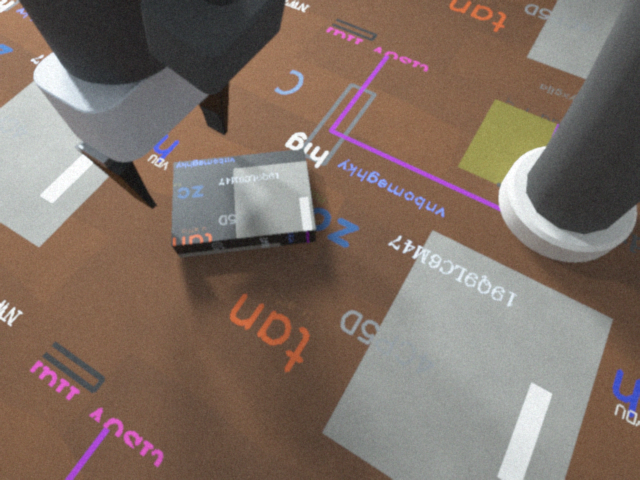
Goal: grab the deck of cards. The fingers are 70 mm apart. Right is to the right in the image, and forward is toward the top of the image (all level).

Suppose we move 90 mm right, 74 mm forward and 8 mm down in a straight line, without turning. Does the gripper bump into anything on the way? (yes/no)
no
